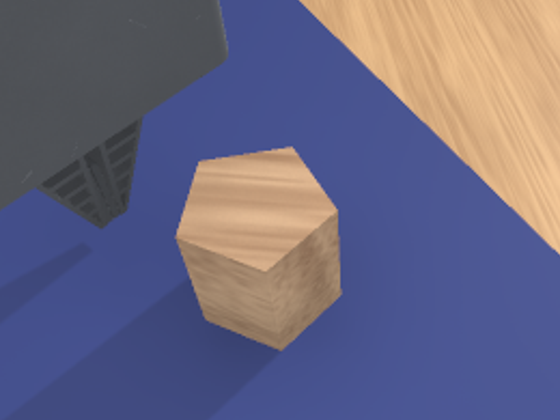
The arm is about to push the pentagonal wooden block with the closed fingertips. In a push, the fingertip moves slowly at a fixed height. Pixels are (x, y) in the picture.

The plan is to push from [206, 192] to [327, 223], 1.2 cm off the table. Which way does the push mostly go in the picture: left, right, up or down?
right

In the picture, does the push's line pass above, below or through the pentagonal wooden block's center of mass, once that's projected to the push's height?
Above it

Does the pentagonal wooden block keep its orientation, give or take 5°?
No
